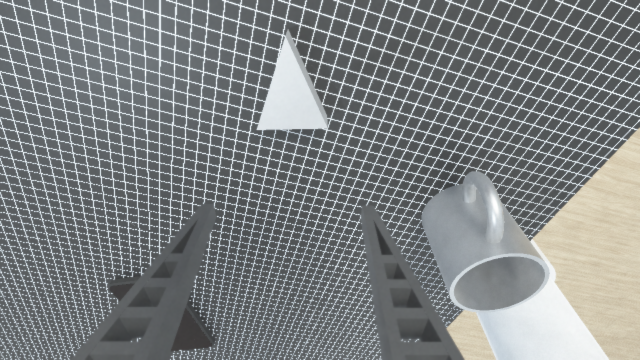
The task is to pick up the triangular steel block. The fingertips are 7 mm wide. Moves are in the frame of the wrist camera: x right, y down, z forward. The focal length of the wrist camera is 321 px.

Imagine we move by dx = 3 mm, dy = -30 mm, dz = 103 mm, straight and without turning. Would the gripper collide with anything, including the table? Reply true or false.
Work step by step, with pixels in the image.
Path of the gripper's tip: [288, 211] to [306, 157]
Height above the table: 111 mm to 10 mm
Nothing is in the way.
Answer: false
